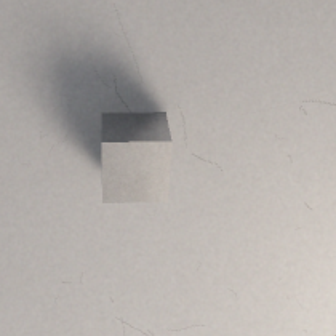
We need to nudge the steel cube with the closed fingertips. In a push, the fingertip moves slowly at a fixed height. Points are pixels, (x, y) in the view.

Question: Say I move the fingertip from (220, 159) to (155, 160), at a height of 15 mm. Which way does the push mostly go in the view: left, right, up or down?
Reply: left

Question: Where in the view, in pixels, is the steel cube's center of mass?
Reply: (134, 157)

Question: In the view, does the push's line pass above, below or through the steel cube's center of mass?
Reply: Through it

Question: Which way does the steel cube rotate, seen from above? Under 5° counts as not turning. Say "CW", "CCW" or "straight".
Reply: straight
